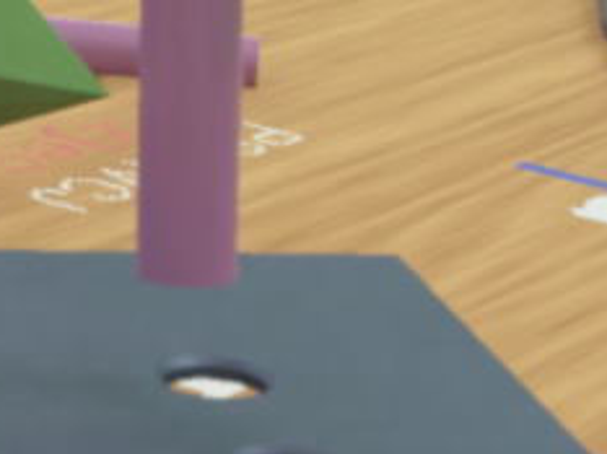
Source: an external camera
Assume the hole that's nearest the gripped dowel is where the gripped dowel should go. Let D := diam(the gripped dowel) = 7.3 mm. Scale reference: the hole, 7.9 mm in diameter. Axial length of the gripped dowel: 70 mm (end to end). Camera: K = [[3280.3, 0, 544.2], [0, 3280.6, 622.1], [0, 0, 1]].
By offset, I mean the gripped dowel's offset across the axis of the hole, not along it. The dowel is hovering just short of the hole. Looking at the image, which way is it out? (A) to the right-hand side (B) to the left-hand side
B
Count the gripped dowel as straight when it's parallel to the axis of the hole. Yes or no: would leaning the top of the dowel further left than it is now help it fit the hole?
no
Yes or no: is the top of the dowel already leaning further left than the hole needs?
yes
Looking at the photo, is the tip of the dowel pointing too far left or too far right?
It's pointing too far right.
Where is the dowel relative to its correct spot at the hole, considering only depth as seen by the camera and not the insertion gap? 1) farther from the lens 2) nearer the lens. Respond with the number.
2
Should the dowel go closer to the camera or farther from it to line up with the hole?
Farther
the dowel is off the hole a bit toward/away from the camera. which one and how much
toward, 3.4 mm
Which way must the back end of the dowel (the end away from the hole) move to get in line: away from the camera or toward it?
Toward it
